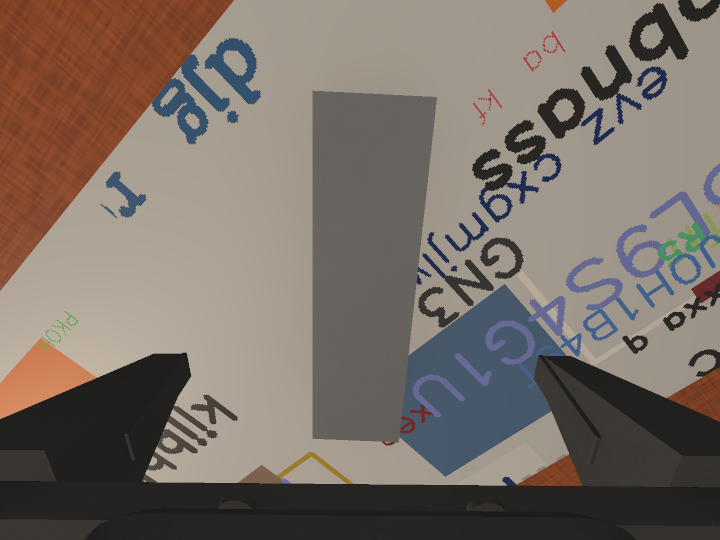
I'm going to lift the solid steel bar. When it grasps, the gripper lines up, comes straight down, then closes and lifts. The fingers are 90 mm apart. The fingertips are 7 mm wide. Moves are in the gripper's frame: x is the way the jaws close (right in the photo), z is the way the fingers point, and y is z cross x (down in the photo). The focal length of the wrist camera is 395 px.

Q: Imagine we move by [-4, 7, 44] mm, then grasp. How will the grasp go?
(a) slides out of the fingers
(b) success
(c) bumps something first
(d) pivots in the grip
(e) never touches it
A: b

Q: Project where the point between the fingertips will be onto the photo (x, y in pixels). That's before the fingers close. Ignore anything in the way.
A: [351, 309]

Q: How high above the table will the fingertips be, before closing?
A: 11 mm

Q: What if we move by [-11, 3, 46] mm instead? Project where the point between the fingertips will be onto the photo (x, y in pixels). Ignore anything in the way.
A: [332, 298]

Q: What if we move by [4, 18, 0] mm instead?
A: [374, 419]
